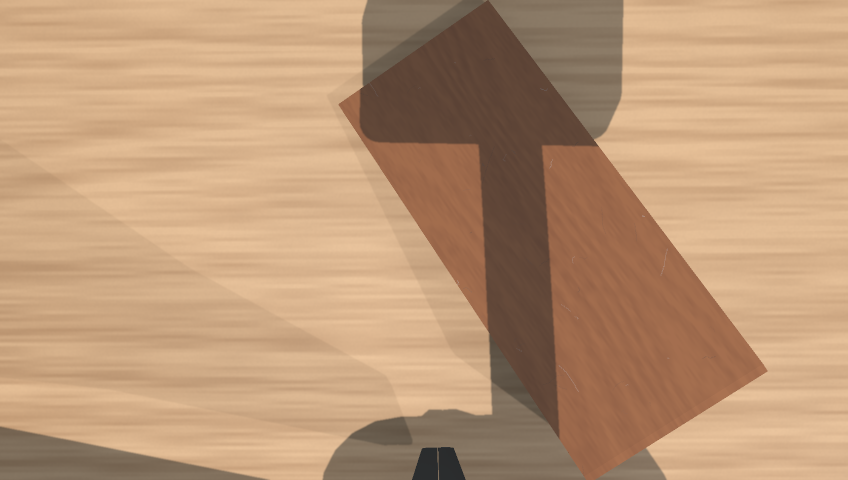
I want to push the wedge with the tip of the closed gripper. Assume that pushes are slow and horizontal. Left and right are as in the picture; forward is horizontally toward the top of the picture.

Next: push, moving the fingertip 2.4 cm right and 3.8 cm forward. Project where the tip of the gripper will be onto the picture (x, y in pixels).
(535, 319)

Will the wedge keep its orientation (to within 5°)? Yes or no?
Yes
